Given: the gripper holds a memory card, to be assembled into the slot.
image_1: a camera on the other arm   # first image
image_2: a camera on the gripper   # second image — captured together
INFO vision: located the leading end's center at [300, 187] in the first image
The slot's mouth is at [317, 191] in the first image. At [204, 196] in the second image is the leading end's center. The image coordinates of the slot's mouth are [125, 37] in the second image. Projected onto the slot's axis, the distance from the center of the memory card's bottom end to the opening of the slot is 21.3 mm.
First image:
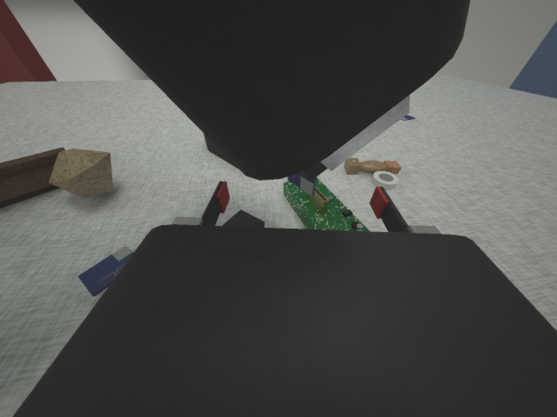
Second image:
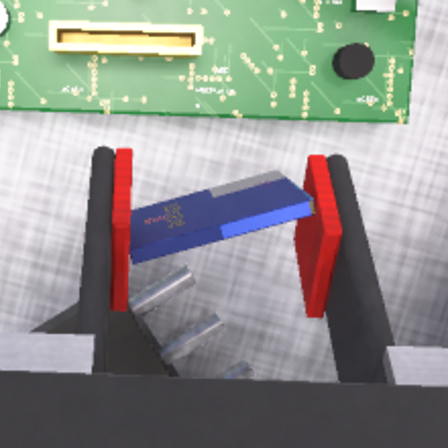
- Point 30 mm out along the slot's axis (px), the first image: [323, 160]
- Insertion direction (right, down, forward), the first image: [-0.01, 0.74, 0.68]
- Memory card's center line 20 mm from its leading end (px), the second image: [214, 216]
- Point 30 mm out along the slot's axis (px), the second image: [123, 24]
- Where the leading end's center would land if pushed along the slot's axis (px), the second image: [196, 184]
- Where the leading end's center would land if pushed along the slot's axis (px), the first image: [298, 209]
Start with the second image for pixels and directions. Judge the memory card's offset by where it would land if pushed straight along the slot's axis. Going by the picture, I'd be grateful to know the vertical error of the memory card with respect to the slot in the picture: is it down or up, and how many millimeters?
Down, 25.8 mm
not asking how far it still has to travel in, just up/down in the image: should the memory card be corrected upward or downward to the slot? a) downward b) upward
b
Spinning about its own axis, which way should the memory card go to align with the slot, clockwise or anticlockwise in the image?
It should go clockwise.
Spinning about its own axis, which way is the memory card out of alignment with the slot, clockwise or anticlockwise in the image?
It's out anticlockwise.
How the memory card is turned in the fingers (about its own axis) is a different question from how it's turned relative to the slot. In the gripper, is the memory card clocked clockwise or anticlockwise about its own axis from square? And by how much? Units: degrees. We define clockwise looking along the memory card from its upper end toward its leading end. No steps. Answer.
18° anticlockwise
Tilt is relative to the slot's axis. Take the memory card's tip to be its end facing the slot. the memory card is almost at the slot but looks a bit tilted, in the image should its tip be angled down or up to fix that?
its tip should be angled down.
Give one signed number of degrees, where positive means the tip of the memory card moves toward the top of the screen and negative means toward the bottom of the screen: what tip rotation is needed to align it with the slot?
-2
